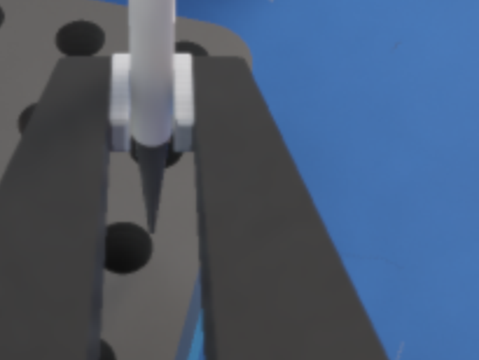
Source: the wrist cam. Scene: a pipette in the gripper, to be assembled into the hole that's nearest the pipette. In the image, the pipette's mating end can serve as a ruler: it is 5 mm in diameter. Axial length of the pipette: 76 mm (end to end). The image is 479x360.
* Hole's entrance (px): [123, 247]
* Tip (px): [151, 231]
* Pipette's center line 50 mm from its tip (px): [151, 9]
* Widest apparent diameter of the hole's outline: 60 px
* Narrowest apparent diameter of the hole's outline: 53 px
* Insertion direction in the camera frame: [0.00, 0.63, 0.78]
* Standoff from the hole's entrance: 5 mm
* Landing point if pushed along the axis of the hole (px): [151, 246]
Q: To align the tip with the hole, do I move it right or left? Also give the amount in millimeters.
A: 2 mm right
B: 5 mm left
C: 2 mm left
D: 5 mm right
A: B
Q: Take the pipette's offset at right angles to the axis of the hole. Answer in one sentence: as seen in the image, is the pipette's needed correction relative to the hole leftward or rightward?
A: Its needed correction is leftward.
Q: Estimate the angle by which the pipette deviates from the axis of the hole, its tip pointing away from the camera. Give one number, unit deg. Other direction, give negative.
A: -1
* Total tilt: 1°
